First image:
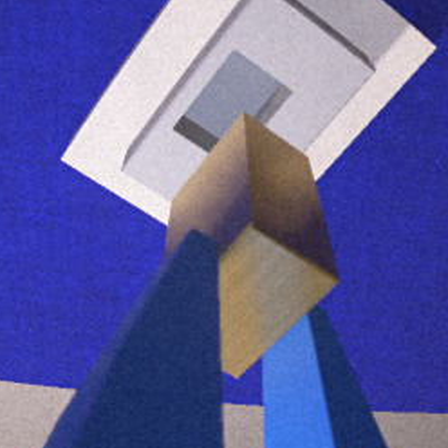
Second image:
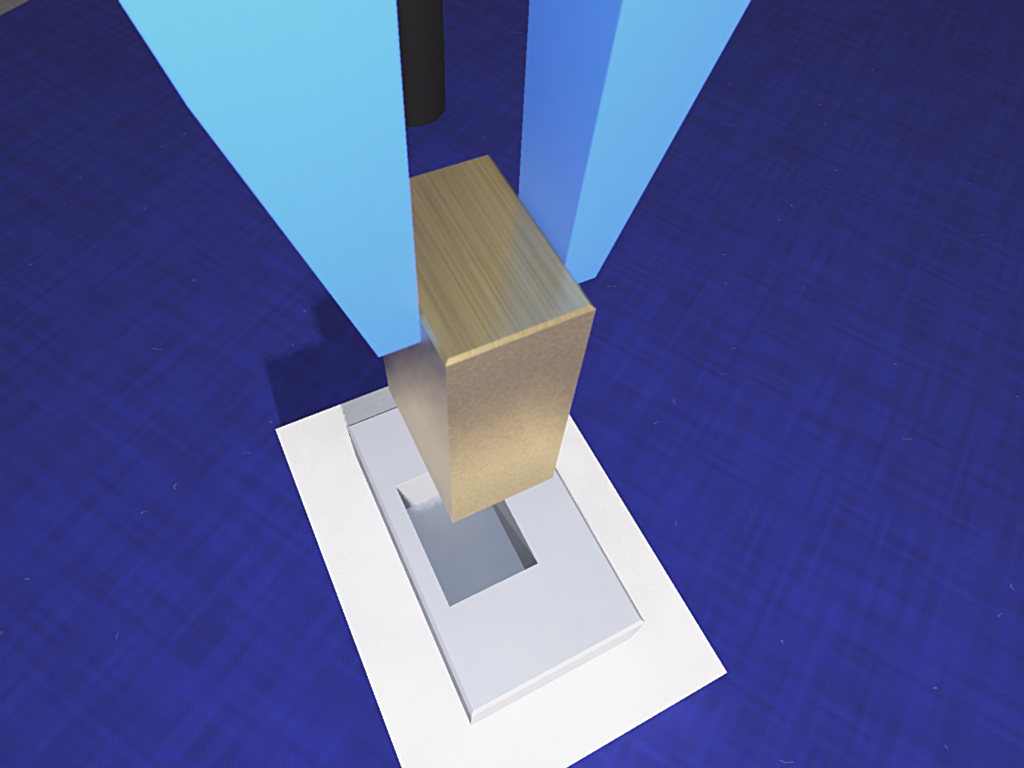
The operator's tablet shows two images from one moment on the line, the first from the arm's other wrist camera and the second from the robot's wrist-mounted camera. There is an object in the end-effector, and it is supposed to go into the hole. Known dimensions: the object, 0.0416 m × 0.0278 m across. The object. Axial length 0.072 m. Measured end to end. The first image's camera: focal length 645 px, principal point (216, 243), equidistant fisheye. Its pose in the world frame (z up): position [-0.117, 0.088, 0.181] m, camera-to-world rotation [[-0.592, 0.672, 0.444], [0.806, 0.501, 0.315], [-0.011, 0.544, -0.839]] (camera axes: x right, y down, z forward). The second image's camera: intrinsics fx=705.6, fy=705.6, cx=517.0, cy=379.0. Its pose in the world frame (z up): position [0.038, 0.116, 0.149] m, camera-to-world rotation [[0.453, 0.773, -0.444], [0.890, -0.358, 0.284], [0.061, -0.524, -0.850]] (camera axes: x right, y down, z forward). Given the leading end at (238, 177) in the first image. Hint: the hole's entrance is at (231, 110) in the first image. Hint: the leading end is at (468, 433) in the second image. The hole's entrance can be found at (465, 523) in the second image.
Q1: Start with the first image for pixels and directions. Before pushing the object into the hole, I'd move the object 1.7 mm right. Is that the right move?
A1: Not yet. That move goes the wrong way. Move the object 1.7 mm left. Then push it straight in.
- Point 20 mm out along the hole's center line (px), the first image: (232, 128)
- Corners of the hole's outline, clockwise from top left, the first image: (234, 48), (293, 91), (229, 167), (171, 129)
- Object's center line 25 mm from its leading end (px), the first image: (240, 214)
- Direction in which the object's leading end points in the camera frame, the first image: [0.01, -0.54, 0.84]
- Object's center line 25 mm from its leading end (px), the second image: (468, 384)
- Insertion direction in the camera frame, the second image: [-0.06, 0.52, 0.85]
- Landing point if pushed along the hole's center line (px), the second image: (468, 519)
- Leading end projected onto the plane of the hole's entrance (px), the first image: (235, 110)
